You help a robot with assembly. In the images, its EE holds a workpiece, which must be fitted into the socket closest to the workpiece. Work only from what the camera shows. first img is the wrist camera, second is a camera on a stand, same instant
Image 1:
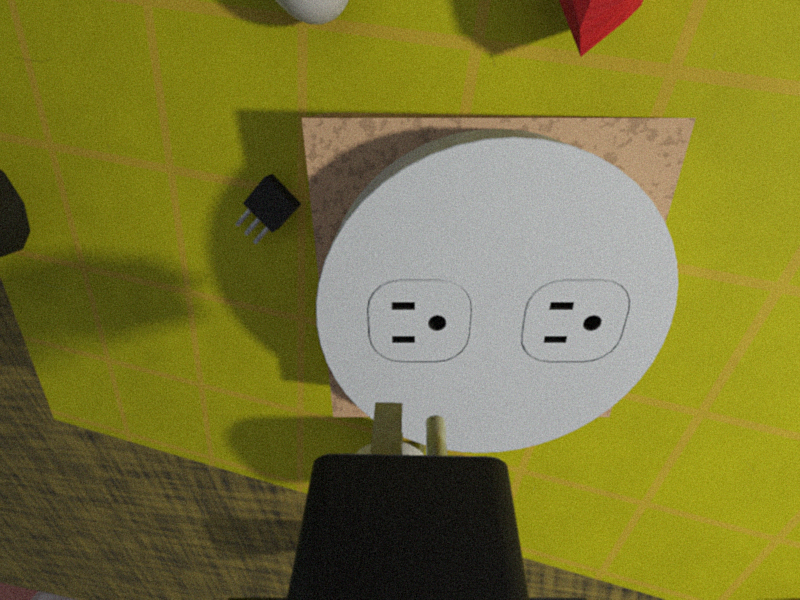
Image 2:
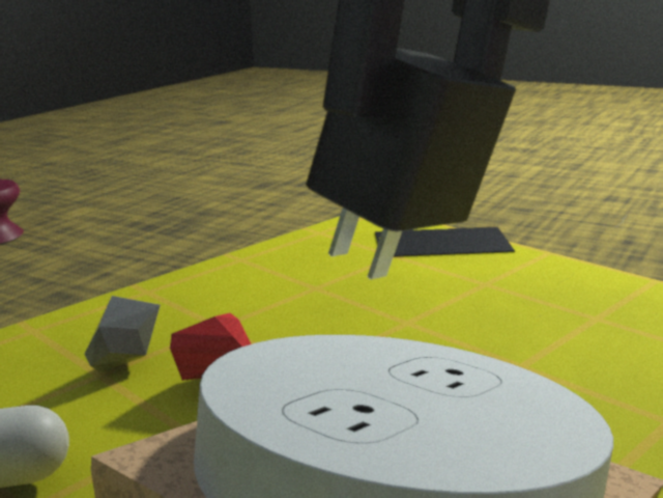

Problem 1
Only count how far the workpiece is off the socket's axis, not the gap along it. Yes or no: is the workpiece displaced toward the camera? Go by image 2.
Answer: Yes
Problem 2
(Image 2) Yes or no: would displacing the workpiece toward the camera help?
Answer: No
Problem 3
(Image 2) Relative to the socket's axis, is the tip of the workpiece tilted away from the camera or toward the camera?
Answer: away
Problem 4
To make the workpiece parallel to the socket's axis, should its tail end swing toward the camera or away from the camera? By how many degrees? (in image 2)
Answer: away, 9 degrees
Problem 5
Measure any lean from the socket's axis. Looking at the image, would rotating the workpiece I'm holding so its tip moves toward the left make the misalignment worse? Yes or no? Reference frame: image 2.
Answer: Yes
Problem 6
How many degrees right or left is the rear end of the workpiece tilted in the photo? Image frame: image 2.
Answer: 11° right.
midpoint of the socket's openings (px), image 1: [419, 323]
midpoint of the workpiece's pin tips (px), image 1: [411, 418]
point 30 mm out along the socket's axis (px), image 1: [421, 381]
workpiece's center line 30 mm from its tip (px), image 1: [408, 559]
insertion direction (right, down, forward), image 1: [0.00, -0.46, 0.89]
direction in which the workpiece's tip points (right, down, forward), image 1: [0.02, -0.66, 0.75]
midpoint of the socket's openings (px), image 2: [350, 414]
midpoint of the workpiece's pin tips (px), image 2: [368, 263]
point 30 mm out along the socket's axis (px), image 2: [363, 304]
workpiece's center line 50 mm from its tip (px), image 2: [433, 69]
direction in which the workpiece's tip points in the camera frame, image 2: [-0.28, 0.90, 0.33]
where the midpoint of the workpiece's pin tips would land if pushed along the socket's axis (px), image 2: [350, 419]
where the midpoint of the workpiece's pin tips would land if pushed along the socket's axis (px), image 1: [410, 328]
